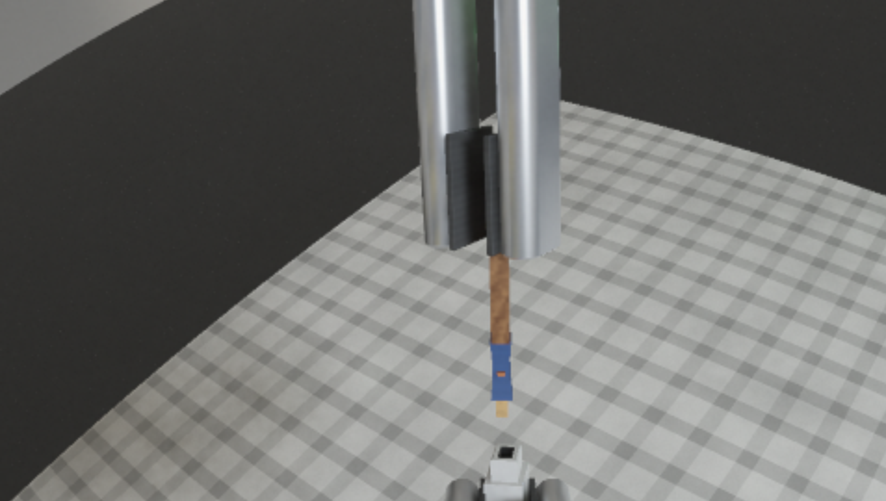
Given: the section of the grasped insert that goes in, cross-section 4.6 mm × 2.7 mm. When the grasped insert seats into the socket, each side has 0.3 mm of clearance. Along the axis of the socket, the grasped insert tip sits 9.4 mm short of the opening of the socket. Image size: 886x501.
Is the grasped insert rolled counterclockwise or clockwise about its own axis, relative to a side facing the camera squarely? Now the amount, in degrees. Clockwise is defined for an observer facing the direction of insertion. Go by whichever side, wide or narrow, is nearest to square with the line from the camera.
Can't tell exactly from this view: probably between 14 degrees clockwise and 30 degrees counterclockwise. I'd look again from closer, or from another side.
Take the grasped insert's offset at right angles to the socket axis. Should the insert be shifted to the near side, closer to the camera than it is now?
Yes
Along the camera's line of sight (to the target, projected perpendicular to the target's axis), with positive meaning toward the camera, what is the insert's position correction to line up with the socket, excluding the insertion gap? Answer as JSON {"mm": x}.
{"mm": 1.8}
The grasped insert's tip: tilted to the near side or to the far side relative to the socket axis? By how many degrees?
4 degrees to the near side
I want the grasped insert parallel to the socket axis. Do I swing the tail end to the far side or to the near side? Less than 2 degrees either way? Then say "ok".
near side
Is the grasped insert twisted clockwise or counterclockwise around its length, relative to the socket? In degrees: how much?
Unclear from this view: somewhere between 19 degrees clockwise and 26 degrees counterclockwise. A closer look or another angle would help.
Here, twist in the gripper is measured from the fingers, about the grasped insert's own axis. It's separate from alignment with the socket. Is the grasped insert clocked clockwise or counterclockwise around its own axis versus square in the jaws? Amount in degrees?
Unclear from this view: probably between 9 degrees counterclockwise and 53 degrees counterclockwise. A closer look or another angle would help.
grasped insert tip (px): (502, 413)
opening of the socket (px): (506, 452)
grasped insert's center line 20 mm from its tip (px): (500, 331)
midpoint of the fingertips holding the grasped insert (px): (491, 244)
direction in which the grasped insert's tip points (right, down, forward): [0.02, 0.92, 0.39]
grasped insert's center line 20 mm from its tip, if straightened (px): (500, 333)
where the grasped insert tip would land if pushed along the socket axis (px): (503, 448)
